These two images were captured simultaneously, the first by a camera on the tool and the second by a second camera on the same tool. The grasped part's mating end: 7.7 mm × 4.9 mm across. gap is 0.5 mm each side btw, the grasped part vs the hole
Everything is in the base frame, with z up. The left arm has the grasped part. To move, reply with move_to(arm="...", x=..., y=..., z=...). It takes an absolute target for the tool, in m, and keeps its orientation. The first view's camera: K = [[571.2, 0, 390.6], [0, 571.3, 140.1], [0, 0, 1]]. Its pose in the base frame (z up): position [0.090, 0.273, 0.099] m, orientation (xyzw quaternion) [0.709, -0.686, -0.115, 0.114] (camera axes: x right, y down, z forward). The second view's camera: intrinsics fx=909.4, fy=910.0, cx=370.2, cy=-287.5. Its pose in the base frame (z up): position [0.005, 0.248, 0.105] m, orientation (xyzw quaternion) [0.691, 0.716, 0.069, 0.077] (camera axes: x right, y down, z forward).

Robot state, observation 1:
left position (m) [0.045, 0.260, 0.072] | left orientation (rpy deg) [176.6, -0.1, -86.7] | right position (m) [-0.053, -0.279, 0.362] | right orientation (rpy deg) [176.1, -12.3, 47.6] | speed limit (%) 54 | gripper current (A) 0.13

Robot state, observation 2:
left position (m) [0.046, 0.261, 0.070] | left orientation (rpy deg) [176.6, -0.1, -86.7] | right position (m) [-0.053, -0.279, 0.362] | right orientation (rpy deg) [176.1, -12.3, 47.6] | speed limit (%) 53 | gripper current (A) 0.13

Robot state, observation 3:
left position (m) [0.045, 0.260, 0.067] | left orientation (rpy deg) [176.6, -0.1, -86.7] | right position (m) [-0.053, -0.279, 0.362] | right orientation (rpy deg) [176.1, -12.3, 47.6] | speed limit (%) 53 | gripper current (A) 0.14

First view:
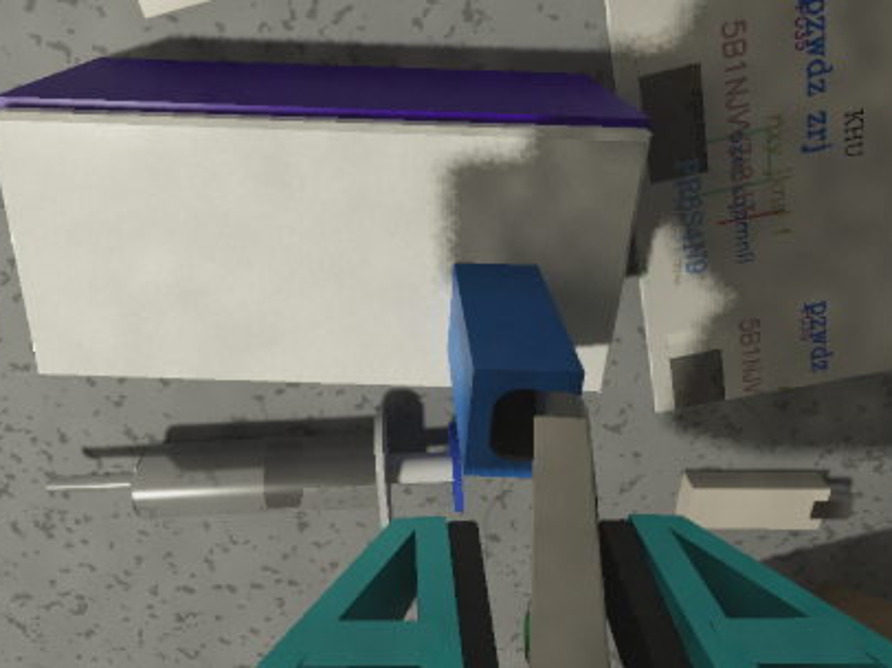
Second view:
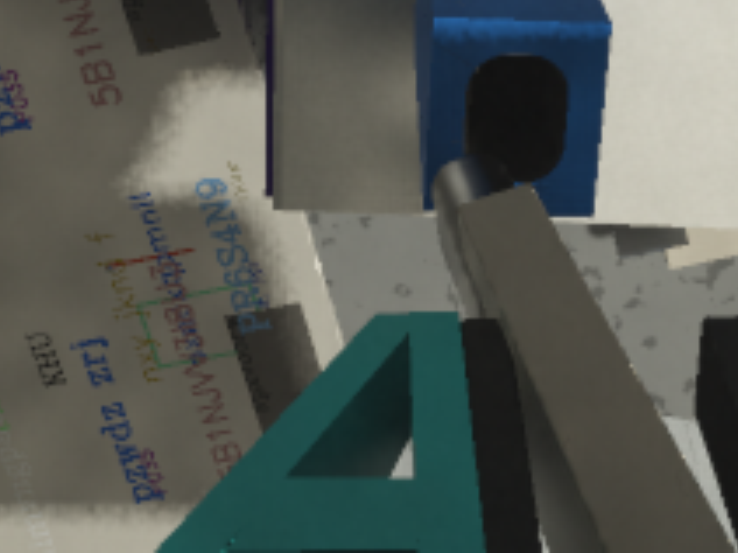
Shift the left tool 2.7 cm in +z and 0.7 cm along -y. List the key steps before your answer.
Now at [0.045, 0.260, 0.067]
Move by [0.000, -0.007, 0.027]
x: 0.045 + 0.000 = 0.045
y: 0.260 - 0.007 = 0.253
z: 0.067 + 0.027 = 0.094
Final answer: move_to(arm="left", x=0.045, y=0.253, z=0.094)

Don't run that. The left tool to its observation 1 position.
move_to(arm="left", x=0.045, y=0.260, z=0.072)

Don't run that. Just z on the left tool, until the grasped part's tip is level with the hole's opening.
move_to(arm="left", x=0.045, y=0.260, z=0.064)
